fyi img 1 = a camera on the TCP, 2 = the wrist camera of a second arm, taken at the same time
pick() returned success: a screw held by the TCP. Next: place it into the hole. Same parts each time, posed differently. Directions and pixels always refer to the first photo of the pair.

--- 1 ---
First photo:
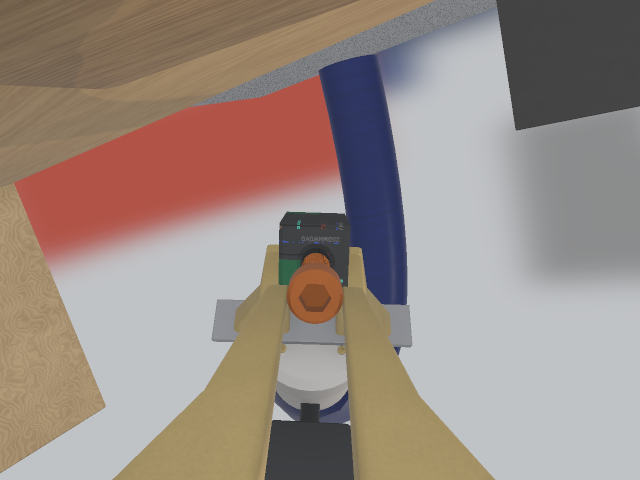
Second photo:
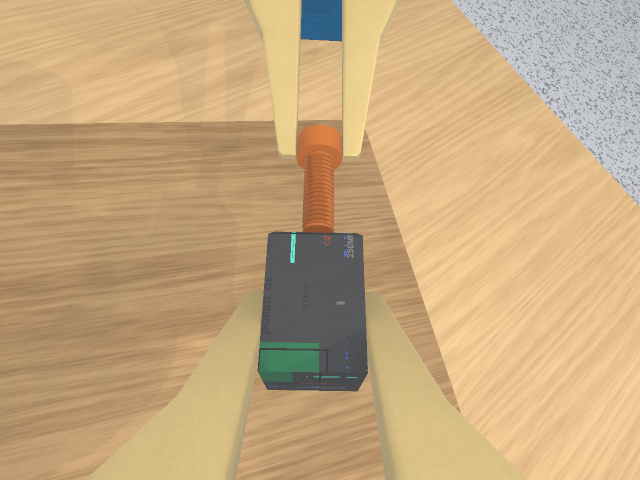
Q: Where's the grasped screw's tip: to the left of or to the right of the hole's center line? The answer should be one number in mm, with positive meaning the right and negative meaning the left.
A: 0.0
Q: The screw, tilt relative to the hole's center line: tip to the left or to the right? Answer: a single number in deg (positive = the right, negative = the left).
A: 0
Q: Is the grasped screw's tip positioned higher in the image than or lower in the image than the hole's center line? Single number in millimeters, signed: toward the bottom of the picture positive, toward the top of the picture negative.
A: -0.1

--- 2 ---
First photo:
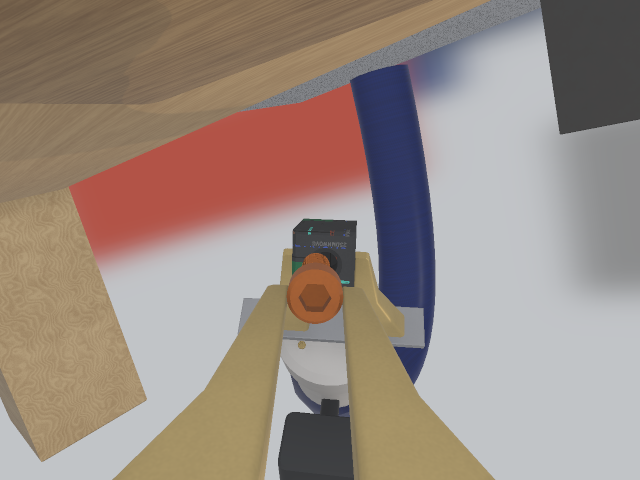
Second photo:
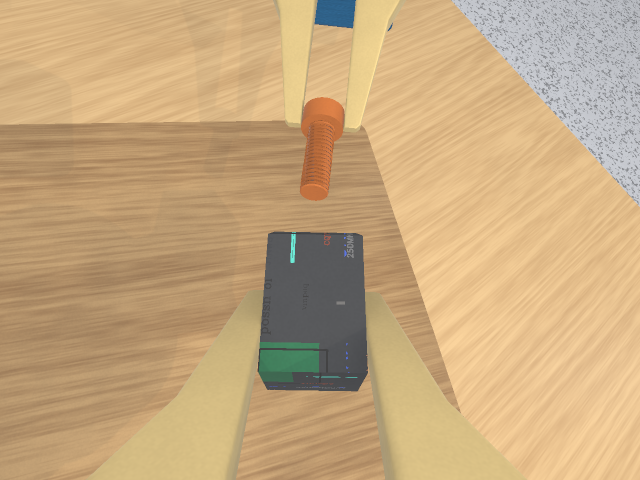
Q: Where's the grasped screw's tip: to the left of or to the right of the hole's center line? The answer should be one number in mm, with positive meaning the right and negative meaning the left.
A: -1.4
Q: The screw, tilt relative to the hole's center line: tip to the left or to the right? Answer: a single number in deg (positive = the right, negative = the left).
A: -5
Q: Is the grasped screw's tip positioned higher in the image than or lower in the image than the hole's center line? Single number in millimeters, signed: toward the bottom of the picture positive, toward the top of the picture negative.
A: -5.0
